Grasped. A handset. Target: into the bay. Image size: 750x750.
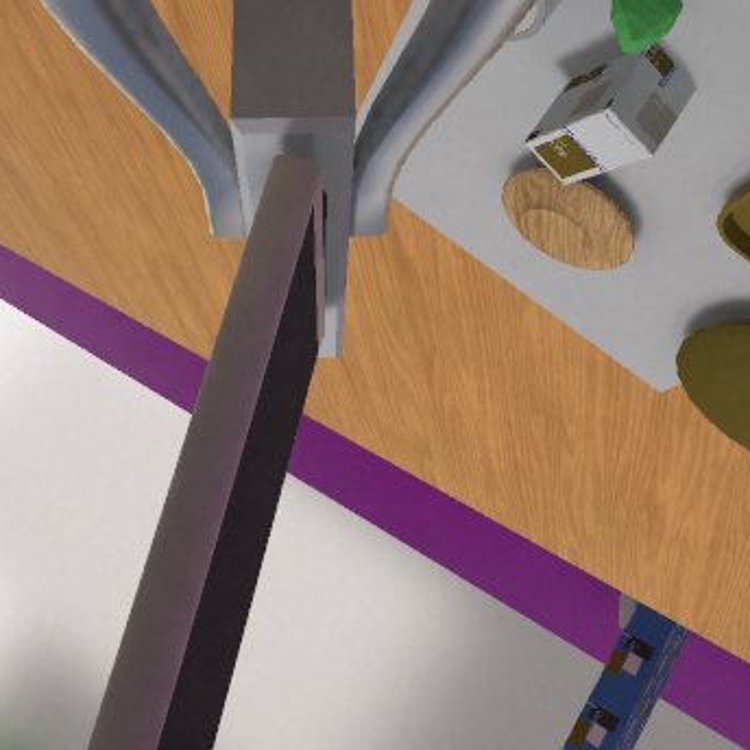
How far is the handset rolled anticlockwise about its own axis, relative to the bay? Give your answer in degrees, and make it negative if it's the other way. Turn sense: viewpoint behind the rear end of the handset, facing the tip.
0.6

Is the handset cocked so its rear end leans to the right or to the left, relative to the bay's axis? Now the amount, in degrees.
14.8° left

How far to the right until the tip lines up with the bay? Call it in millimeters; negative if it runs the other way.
0.3

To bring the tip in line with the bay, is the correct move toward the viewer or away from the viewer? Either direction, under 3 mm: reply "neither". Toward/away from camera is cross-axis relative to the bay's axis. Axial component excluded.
Away

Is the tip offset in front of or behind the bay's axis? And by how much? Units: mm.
15.9 mm in front
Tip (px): (302, 258)
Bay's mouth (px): (304, 276)
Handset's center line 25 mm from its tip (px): (262, 400)
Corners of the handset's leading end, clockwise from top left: (271, 151), (322, 161), (324, 334), (288, 326)
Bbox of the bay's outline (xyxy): [277, 187, 326, 340]
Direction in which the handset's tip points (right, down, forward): [0.27, -0.86, 0.42]
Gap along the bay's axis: 4.0 mm
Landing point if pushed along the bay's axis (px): (302, 236)
